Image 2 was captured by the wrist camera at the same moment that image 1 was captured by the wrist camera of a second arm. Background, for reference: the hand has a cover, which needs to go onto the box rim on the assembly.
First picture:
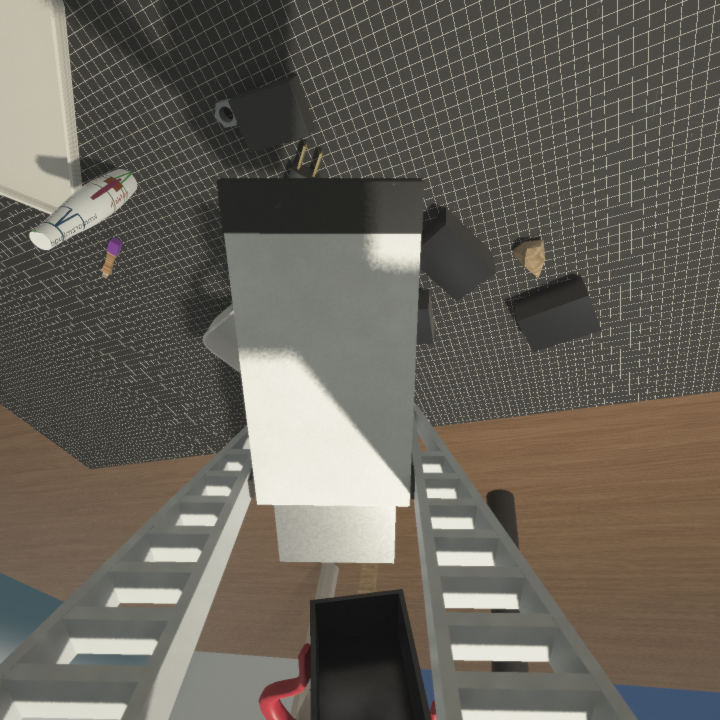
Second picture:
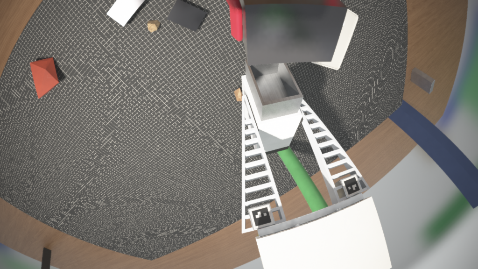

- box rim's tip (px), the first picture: (343, 503)
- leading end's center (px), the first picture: (365, 665)
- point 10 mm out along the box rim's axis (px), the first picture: (344, 524)
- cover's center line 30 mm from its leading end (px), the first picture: (365, 709)
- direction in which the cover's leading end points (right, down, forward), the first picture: [0.00, -0.91, -0.42]
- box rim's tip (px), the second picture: (272, 76)
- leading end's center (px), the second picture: (277, 30)
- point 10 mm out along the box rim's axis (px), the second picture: (273, 68)
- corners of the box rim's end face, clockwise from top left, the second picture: (245, 59), (280, 53), (303, 97), (262, 105)
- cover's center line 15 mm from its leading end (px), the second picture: (279, 6)
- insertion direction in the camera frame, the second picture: [0.05, 0.43, 0.90]
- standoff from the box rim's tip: 61.5 mm
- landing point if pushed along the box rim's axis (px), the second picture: (270, 94)
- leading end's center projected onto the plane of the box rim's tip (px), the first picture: (364, 539)
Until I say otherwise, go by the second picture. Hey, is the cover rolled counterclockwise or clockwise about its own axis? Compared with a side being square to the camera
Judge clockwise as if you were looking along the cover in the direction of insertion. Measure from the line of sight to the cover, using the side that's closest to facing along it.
counterclockwise
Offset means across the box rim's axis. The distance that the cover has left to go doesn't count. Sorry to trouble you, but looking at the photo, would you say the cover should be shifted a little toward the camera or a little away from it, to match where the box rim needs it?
away
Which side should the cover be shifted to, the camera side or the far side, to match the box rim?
The far side, 19.1 mm.
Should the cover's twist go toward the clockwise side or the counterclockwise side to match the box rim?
counterclockwise
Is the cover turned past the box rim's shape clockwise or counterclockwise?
clockwise
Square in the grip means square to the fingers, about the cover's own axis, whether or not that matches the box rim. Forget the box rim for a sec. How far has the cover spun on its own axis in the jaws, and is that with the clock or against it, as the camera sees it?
30 degrees with the clock
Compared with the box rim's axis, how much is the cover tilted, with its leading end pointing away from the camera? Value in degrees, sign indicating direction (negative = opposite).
-3
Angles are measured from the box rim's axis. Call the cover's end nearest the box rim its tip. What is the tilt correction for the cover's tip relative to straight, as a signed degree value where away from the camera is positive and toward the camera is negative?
+3°
